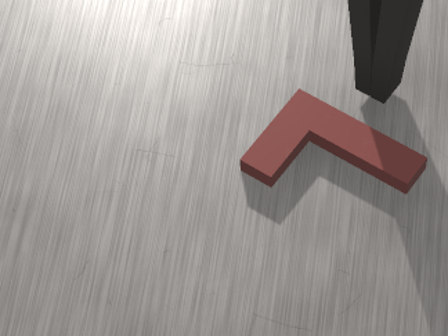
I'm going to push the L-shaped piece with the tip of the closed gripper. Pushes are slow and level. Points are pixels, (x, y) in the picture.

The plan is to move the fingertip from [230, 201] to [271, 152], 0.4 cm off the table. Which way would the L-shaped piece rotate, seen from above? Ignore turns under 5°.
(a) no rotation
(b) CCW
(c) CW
c
